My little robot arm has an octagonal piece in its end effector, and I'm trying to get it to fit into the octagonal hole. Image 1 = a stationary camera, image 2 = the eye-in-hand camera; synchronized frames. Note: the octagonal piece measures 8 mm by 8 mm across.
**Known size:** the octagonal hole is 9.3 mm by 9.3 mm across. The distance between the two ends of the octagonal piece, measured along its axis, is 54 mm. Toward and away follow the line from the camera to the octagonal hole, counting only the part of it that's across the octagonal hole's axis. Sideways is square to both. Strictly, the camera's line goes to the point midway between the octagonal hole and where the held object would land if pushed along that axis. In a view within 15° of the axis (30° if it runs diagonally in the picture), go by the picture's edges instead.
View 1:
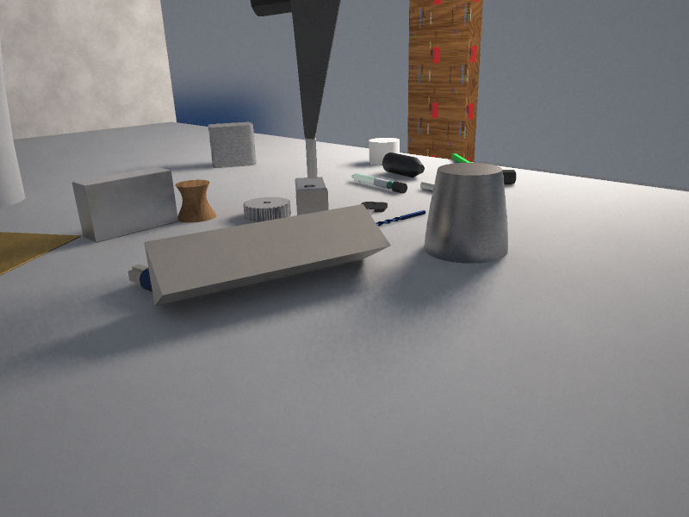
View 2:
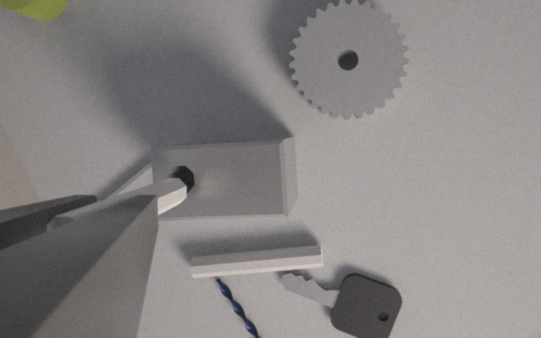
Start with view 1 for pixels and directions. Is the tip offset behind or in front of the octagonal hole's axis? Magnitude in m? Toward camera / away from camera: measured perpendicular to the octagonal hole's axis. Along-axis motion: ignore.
0.000 m
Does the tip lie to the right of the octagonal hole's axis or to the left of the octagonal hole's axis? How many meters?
right, 0.003 m
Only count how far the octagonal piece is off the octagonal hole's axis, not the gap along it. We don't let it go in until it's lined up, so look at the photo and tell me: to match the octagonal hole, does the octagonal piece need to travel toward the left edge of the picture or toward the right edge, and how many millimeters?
Toward the left edge, 3 mm
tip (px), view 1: [312, 177]
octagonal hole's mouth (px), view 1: [309, 186]
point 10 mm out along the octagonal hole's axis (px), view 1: [309, 173]
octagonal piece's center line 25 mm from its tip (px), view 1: [311, 145]
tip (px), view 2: [174, 191]
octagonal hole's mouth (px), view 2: [180, 179]
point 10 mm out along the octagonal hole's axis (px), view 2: [168, 184]
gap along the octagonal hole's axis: 0.007 m
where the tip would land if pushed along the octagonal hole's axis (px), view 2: [181, 187]
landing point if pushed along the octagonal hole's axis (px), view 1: [313, 185]
